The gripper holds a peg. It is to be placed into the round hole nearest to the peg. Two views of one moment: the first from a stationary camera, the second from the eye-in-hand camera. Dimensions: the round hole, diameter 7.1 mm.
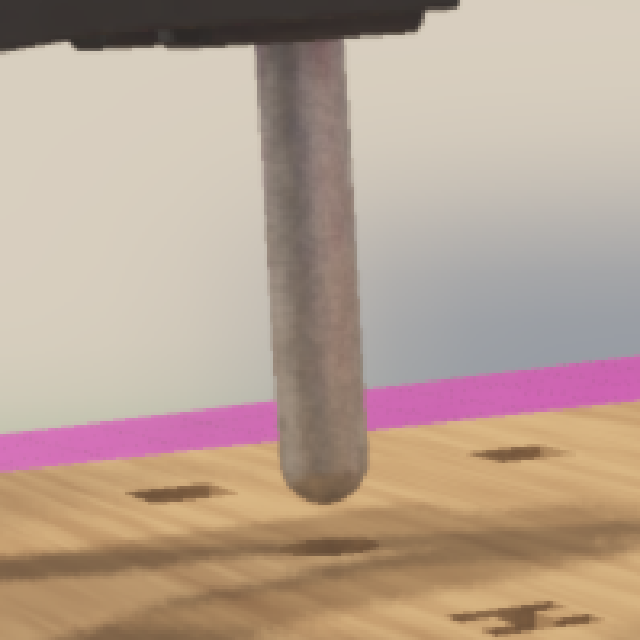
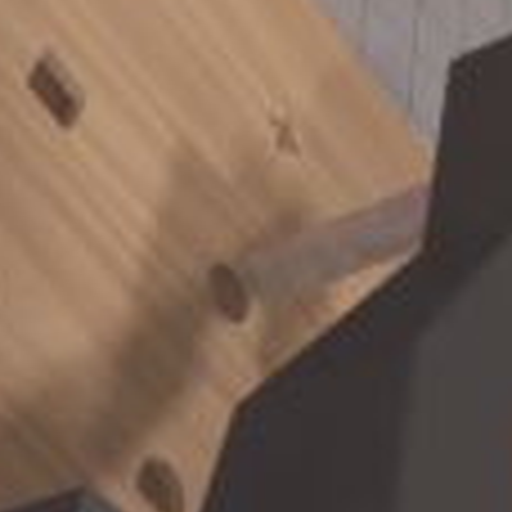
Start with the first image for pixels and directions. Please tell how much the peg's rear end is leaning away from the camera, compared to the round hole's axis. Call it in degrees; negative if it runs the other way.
-1
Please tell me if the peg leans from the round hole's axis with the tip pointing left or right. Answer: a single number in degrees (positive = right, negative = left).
0
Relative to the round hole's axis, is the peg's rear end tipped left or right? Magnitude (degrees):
0°
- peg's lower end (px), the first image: (326, 503)
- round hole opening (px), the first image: (329, 547)
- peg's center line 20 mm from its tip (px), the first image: (309, 220)
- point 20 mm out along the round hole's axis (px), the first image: (314, 265)
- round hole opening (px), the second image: (228, 292)
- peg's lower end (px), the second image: (250, 283)
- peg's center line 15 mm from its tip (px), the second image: (362, 239)
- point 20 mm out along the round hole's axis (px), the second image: (375, 230)
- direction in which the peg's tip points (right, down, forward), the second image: [-0.87, 0.35, 0.34]
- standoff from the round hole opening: 3.2 mm
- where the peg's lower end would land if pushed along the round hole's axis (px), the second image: (228, 293)
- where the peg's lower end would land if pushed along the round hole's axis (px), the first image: (328, 547)
